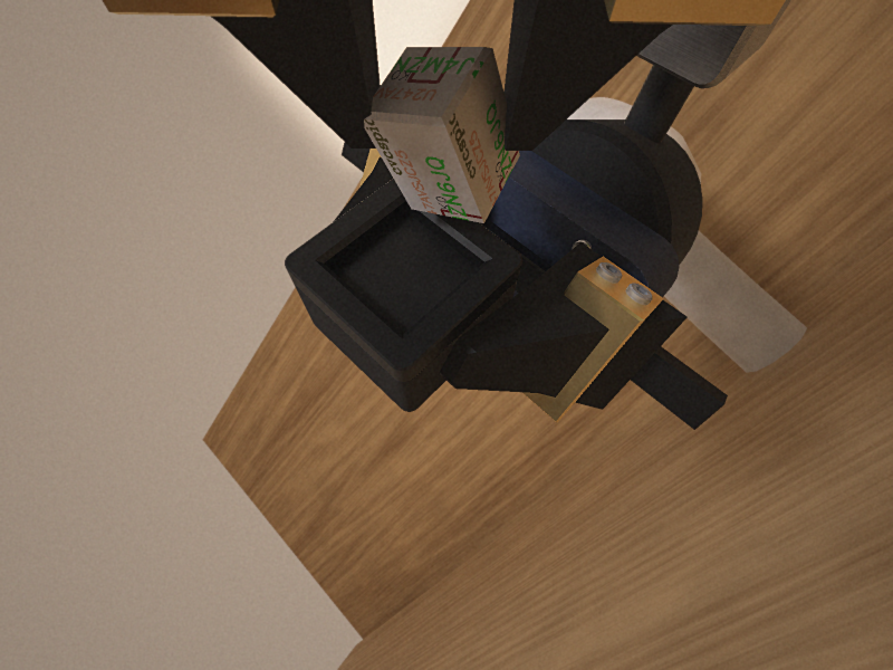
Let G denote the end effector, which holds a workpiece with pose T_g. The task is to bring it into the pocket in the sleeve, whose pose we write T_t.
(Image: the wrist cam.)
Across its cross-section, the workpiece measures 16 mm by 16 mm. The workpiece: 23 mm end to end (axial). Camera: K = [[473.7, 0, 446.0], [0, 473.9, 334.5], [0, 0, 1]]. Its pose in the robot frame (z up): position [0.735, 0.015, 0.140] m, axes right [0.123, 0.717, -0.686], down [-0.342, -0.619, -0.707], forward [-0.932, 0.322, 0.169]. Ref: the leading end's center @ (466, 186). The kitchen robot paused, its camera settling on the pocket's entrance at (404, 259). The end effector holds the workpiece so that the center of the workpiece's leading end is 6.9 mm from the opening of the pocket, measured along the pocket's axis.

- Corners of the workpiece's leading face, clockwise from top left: (450, 154), (514, 162), (483, 221), (418, 209)
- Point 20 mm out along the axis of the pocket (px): (396, 183)
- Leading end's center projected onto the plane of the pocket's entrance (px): (464, 210)
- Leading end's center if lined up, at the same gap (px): (401, 236)

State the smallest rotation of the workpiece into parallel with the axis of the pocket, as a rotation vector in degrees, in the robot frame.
[-2, 14, 13]

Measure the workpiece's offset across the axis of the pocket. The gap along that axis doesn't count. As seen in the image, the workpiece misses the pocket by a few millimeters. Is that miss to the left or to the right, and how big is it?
To the right, 12 mm

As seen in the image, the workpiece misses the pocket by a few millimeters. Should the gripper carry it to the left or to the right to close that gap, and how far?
To the left, 12 mm

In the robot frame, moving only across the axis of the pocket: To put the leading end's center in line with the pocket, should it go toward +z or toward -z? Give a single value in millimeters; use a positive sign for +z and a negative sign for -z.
-1

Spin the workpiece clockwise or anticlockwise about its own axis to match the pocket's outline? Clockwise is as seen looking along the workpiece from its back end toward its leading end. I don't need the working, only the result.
Clockwise

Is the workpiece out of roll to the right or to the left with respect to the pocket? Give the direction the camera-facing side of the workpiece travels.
Right

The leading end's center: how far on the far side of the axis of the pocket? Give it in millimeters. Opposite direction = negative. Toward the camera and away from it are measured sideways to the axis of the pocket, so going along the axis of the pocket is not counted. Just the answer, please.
12

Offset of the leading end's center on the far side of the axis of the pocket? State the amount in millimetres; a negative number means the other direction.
12

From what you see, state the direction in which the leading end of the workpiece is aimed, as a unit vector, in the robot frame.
[-0.89, 0.23, -0.39]

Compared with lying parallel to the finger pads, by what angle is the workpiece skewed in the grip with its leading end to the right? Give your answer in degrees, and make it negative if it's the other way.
20

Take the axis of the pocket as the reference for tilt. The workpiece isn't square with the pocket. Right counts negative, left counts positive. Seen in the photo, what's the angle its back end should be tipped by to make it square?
-20°

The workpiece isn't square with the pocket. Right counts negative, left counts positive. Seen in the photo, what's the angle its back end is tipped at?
20°

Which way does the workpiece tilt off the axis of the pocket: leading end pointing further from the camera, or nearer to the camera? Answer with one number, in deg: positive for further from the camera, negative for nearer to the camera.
-1

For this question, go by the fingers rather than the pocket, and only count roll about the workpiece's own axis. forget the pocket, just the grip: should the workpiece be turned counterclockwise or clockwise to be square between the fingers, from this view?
counterclockwise

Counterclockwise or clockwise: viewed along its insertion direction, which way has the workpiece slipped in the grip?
It has slipped clockwise in the grip.

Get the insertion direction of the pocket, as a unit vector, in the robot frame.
[-0.99, 0.00, -0.15]

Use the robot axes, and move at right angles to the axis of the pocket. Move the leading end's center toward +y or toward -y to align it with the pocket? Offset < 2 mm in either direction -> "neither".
-y
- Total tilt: 20°
